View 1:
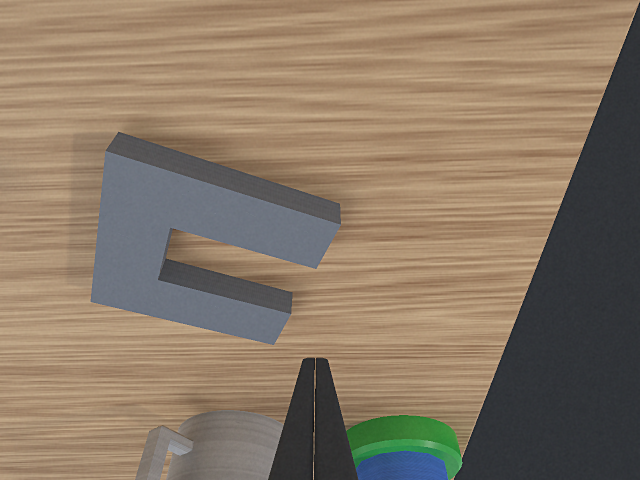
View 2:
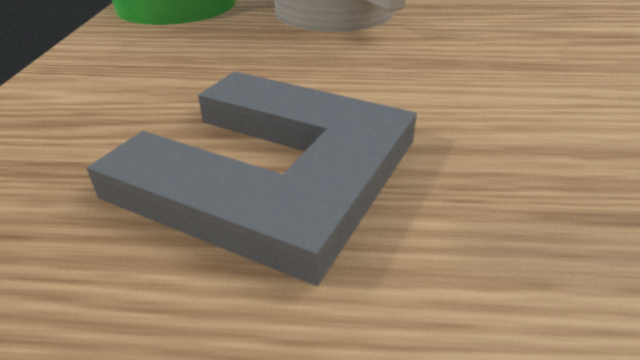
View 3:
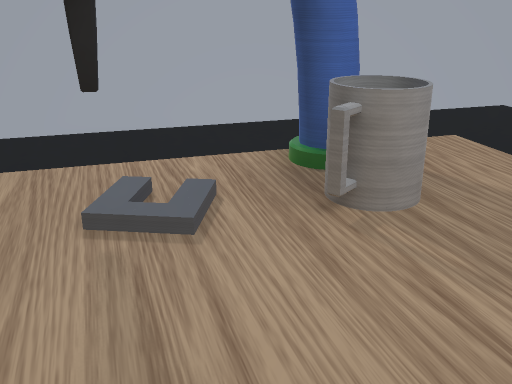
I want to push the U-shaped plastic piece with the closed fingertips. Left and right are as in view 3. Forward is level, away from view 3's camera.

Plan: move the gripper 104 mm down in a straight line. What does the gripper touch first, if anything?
The table
